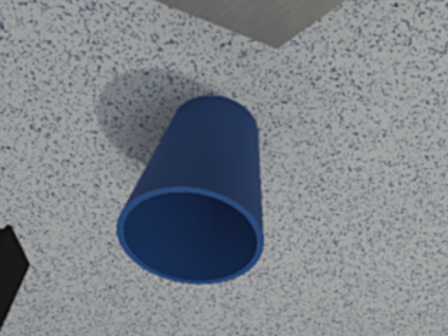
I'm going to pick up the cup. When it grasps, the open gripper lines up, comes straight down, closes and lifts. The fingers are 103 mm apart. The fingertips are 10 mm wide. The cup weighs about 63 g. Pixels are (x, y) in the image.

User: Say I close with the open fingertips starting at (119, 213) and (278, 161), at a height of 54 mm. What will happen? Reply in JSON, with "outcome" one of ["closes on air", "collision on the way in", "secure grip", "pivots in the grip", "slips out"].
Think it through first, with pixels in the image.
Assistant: Way in: clear.
The fingers overlap it by 36 mm from their tips.
Width at the pads: 72 mm
Once gripped, the pads press on it head-on.
Weight: about 63 g
Center of mass: (205, 176), 3 mm horizontally from the middle of where it's gripped
The pads can hold that.
Answer: {"outcome": "secure grip"}
